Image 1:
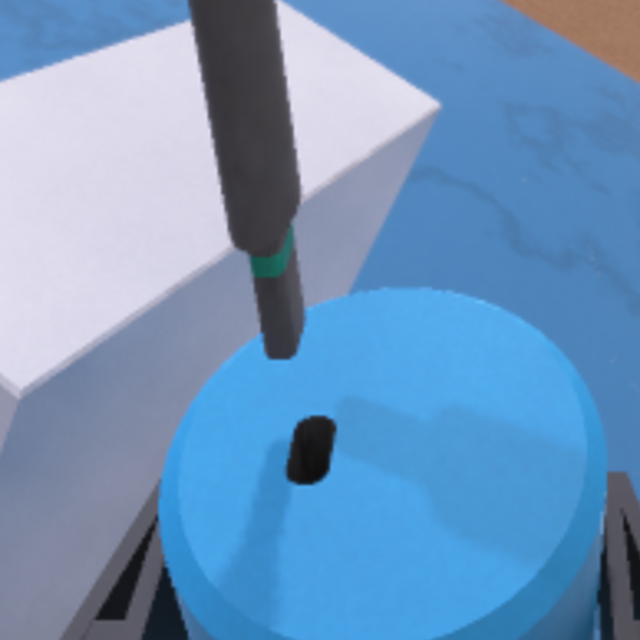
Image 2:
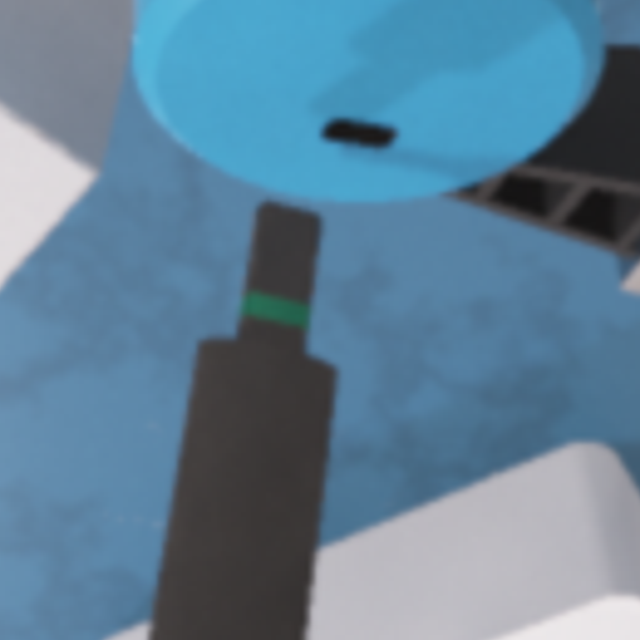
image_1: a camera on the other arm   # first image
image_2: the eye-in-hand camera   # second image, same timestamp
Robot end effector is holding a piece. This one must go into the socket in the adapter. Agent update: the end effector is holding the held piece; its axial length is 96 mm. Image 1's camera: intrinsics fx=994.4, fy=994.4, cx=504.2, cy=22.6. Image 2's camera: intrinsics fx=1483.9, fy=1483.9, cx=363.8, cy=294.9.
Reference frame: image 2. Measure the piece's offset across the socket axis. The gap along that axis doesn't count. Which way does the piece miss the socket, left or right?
left
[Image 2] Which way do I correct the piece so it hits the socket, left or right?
right
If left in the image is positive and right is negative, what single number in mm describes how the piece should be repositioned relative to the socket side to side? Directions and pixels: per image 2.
-6 mm
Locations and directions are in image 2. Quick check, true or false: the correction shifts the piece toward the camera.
True
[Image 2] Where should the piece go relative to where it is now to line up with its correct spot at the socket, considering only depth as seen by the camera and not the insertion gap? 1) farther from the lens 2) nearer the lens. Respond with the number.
2
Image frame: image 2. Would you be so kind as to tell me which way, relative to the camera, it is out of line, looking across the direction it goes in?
Away from the camera
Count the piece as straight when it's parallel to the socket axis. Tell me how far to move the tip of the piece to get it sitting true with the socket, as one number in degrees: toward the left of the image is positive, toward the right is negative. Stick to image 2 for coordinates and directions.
7.1°
